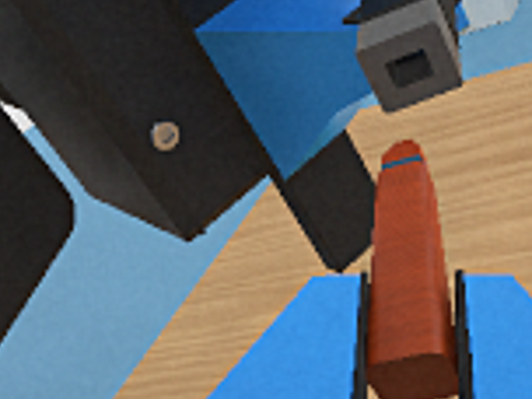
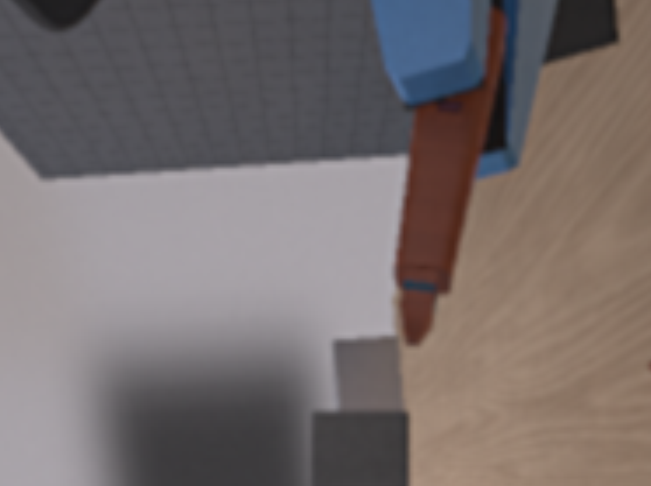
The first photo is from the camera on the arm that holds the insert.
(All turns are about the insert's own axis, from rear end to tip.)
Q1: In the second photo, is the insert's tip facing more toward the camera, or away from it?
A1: toward

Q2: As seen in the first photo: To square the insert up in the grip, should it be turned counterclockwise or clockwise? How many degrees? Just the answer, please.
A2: clockwise, 18°

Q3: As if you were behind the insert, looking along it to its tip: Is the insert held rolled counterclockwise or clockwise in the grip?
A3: counterclockwise

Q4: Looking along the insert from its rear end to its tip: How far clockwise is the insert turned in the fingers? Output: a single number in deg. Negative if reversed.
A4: -18
